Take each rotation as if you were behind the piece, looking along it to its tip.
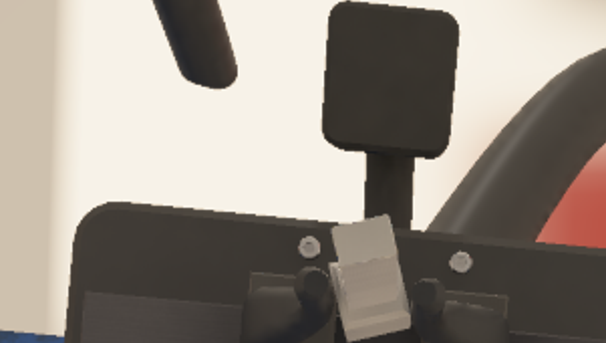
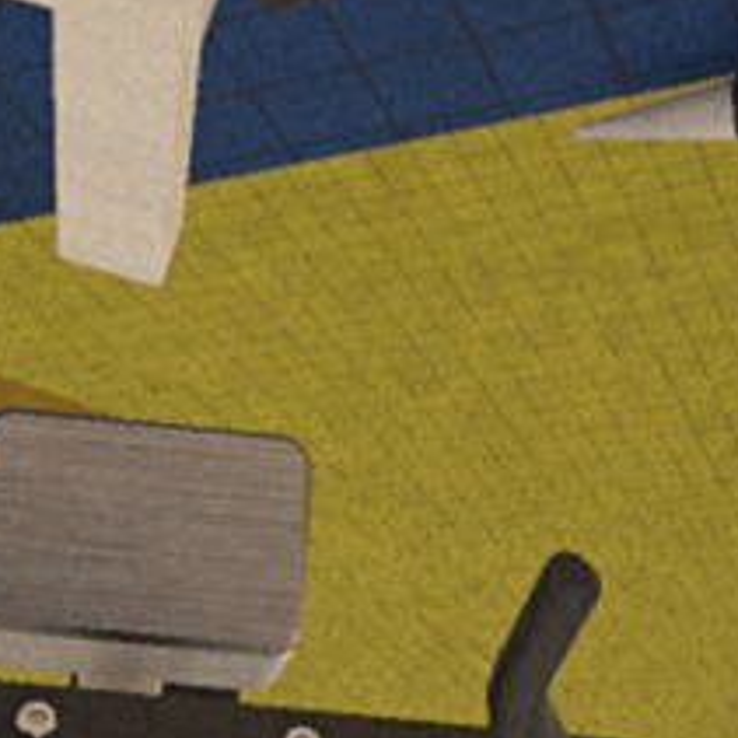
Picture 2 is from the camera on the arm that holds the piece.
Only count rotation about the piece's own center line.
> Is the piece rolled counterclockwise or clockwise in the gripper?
clockwise

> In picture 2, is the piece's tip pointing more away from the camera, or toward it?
away

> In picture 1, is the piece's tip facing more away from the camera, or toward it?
toward
